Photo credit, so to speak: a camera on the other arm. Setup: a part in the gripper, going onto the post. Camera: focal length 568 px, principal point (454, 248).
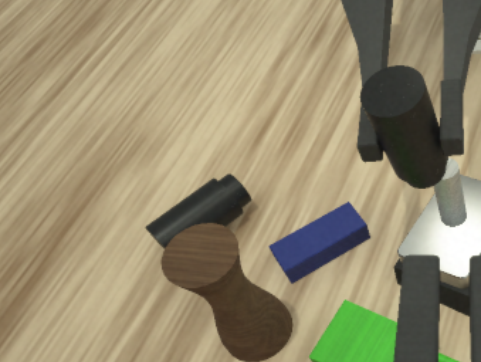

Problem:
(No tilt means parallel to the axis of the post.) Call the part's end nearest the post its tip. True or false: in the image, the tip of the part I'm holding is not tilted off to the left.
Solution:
True
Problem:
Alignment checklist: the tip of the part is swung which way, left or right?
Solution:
right
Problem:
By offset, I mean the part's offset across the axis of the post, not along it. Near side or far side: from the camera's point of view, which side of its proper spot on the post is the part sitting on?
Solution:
Near side
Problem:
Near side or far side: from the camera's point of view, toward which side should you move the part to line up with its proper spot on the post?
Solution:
Far side
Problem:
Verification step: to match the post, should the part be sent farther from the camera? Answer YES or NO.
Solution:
YES
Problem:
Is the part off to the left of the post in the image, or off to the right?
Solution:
It's off to the left.
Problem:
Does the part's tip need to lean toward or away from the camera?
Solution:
It needs to lean toward the camera.
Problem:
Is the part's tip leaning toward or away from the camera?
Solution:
It's leaning away from the camera.
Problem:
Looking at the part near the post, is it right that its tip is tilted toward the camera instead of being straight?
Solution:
No
